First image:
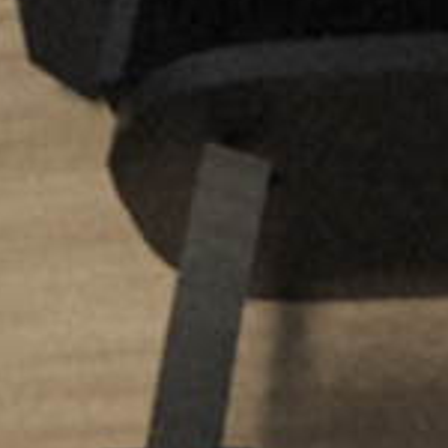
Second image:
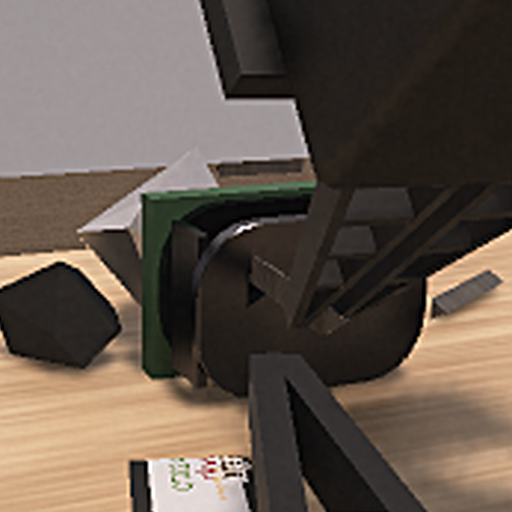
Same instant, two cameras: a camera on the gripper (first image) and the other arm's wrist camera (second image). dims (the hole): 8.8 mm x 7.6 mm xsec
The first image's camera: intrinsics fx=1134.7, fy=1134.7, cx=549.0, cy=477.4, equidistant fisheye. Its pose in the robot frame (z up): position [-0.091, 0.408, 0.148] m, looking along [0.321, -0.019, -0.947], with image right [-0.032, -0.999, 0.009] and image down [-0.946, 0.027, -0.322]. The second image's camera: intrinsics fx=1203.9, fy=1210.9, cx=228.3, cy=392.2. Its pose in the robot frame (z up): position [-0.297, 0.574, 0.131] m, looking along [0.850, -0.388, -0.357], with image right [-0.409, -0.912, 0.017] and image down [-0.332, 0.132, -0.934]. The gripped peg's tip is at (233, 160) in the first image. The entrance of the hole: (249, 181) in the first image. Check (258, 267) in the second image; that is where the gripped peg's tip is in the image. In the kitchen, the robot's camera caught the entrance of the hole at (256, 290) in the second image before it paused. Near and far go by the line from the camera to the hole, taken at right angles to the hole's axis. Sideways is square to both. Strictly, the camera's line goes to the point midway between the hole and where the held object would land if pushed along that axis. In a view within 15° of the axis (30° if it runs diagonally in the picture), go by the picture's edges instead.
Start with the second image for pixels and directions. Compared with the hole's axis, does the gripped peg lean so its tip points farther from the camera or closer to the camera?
Farther
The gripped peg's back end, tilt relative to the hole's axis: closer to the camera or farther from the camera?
Closer
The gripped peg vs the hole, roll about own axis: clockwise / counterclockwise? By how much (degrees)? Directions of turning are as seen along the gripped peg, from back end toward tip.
Clockwise, 2°
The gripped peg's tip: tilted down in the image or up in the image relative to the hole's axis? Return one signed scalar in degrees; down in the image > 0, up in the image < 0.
-3
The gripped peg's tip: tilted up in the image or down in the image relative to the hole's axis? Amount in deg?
Up, 3°
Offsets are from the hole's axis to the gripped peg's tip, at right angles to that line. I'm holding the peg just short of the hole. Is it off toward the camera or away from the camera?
It's off toward the camera.
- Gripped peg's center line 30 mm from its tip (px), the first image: (184, 416)
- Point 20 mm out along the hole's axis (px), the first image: (233, 338)
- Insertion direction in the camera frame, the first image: [-0.03, -0.95, 0.32]
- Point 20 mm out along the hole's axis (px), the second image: (290, 311)
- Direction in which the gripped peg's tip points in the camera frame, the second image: [-0.34, -0.35, 0.88]
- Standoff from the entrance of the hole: 1.5 mm
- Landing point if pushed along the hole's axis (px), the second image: (255, 266)
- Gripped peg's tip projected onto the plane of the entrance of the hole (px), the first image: (234, 148)
